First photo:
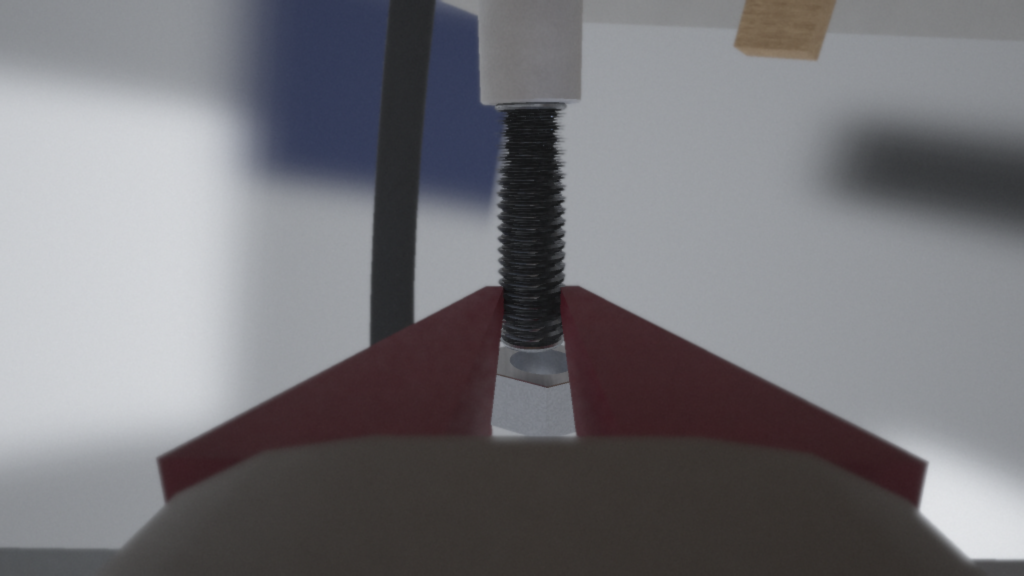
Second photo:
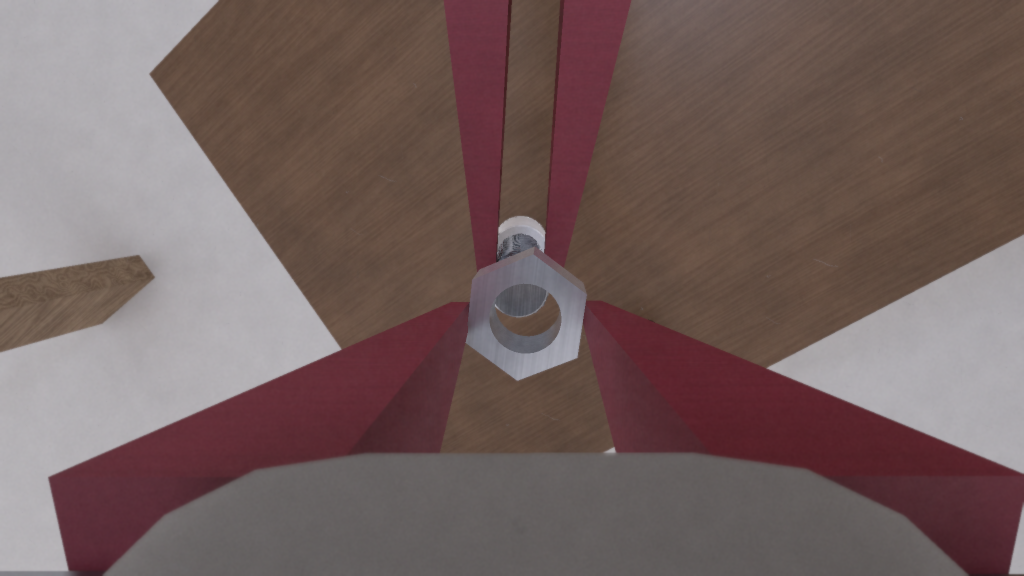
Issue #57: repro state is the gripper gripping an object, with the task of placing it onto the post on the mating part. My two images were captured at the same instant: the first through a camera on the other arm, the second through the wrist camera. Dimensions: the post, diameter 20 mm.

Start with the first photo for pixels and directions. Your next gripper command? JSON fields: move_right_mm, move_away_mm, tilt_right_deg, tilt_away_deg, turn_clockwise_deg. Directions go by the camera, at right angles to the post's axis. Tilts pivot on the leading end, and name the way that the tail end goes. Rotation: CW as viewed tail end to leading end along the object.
{"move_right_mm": -3.1, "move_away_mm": -3.0, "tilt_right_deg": 3, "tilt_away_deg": 1, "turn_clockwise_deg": 0}

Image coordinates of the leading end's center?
(542, 360)

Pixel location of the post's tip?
(532, 340)

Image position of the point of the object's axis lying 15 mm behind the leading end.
(540, 404)

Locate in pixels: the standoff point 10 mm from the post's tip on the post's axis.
(532, 371)

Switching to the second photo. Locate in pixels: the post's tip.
(518, 289)

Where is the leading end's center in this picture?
(527, 304)

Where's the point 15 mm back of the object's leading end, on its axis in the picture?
(525, 317)

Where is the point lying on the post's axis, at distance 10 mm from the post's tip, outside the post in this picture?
(518, 296)

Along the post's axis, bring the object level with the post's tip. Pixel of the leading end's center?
(527, 298)

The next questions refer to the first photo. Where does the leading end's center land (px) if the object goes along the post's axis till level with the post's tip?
(542, 336)

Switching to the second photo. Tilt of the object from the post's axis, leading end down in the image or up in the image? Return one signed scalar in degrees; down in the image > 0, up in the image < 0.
+1

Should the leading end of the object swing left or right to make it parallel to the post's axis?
Left
